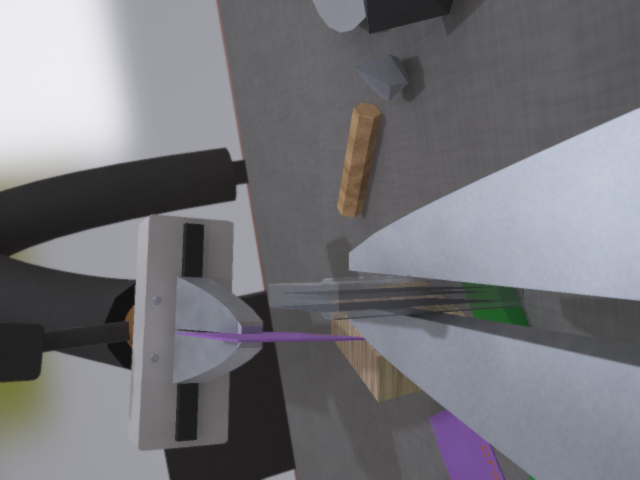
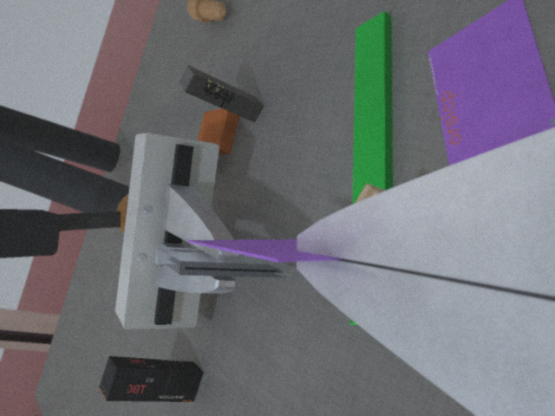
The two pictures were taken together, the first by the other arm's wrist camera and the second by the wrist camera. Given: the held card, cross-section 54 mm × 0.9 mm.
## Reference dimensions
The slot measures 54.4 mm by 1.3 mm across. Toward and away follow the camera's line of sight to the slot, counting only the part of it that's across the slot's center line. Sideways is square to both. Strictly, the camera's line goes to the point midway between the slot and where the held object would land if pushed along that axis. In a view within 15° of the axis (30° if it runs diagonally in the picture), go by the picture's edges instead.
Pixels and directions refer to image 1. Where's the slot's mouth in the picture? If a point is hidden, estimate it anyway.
[354, 291]

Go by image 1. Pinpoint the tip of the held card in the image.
[311, 339]

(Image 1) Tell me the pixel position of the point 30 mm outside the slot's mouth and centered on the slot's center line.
[313, 290]

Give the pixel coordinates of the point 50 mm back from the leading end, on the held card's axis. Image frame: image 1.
[260, 335]

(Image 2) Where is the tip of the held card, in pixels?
[243, 240]

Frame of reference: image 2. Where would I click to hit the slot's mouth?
[237, 269]

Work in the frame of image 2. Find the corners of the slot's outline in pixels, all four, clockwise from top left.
[187, 266], [282, 270], [282, 272], [187, 269]

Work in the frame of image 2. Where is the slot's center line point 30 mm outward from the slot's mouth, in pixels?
[262, 281]

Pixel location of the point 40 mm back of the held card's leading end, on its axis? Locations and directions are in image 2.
[284, 247]

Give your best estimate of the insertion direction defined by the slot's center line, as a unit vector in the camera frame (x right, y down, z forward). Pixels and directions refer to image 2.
[-0.46, -0.06, 0.89]

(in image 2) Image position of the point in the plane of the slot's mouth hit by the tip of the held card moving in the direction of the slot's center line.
[228, 236]

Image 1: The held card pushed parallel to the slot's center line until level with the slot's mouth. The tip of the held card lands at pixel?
[338, 345]

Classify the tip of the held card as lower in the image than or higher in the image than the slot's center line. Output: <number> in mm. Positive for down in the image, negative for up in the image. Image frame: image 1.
17.7

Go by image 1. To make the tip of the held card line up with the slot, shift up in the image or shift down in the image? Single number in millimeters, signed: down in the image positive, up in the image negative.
-17.7

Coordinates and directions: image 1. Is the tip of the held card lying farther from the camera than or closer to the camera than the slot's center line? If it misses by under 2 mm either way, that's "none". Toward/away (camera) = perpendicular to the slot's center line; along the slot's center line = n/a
Closer

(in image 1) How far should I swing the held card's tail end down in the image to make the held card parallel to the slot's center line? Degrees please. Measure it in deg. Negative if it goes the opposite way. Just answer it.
-3

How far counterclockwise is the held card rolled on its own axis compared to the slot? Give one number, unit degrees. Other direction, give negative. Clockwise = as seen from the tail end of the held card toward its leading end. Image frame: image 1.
4

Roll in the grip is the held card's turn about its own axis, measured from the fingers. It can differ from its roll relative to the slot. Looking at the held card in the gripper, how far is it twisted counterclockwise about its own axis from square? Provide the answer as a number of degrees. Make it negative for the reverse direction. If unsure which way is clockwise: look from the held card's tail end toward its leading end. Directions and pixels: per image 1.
0
